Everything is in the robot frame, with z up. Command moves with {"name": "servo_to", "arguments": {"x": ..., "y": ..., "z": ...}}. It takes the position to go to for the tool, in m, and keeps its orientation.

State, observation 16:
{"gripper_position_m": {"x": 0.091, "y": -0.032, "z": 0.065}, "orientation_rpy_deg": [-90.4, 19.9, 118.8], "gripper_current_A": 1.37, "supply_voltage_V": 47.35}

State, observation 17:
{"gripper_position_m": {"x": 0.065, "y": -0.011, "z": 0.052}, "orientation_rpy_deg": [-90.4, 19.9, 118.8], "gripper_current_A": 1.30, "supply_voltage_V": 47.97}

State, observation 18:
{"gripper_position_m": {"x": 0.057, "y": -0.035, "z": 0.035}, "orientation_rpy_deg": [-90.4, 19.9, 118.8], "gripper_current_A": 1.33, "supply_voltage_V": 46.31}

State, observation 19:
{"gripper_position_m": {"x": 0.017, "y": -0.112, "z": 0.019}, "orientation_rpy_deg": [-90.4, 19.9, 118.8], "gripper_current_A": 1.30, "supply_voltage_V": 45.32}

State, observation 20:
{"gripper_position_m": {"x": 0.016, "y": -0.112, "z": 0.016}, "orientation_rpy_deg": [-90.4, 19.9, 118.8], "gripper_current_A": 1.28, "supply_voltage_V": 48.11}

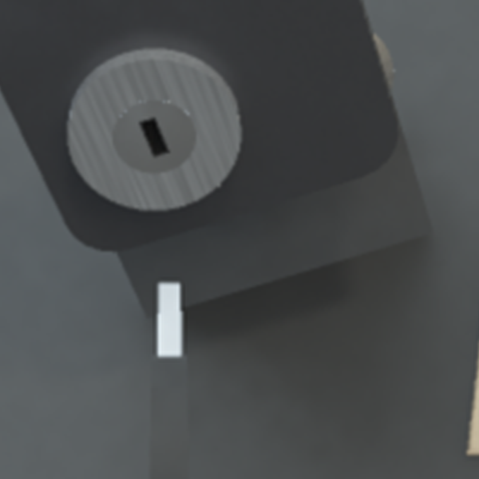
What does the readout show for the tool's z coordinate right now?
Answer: 0.016

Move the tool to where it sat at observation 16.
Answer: {"name": "servo_to", "arguments": {"x": 0.091, "y": -0.032, "z": 0.065}}

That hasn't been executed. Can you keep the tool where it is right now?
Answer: {"name": "servo_to", "arguments": {"x": 0.016, "y": -0.112, "z": 0.016}}

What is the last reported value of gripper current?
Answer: 1.28 A
